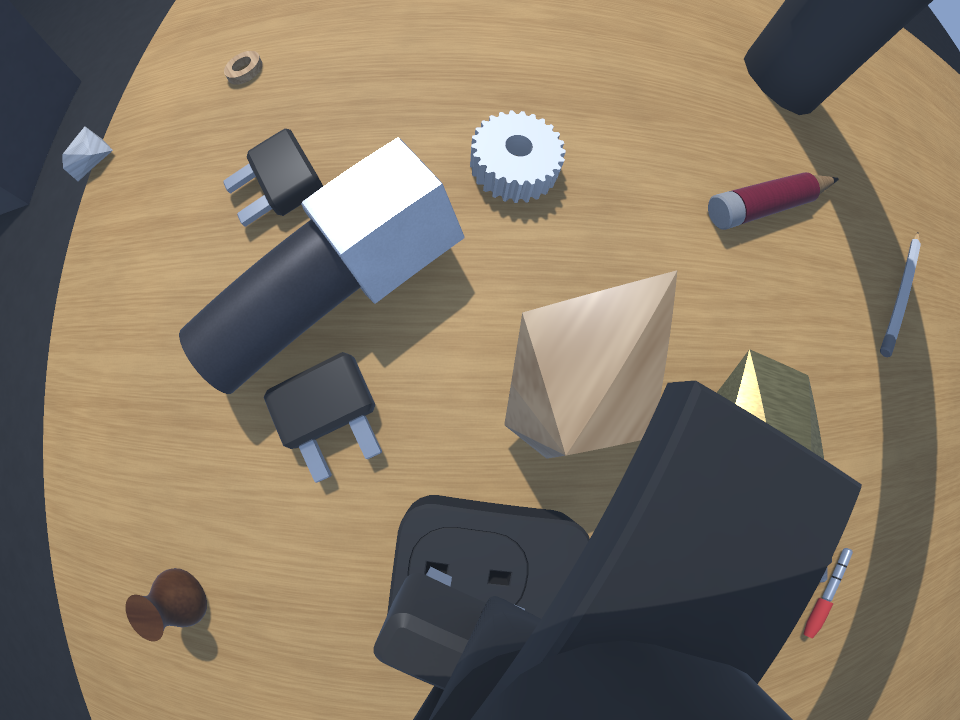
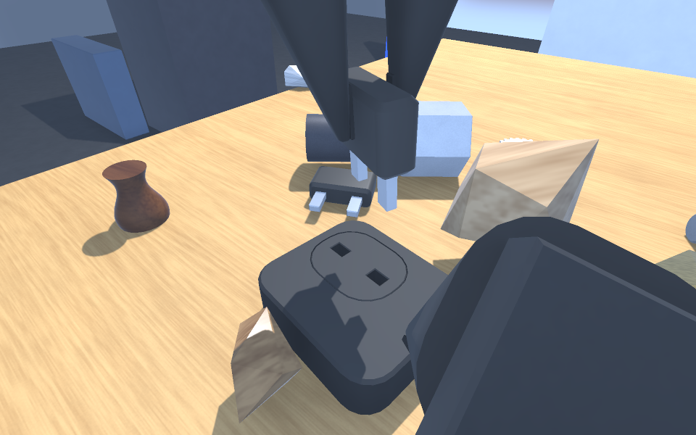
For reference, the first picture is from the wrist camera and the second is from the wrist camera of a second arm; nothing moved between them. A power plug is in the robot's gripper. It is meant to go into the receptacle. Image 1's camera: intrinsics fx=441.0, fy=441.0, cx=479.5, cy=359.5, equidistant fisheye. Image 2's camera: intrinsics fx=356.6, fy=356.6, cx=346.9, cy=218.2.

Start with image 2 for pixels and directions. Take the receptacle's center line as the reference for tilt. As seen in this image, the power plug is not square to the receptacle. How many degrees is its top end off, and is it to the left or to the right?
5 degrees, to the left
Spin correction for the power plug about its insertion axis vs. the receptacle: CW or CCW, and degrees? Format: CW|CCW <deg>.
CCW 19
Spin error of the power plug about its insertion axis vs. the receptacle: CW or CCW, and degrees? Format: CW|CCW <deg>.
CW 19
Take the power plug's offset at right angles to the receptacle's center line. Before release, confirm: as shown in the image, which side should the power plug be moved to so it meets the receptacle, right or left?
Left
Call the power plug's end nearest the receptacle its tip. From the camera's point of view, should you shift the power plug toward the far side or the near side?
The near side
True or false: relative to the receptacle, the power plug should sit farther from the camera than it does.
False
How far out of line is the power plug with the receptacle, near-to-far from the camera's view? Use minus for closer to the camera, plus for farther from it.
+4.4 mm
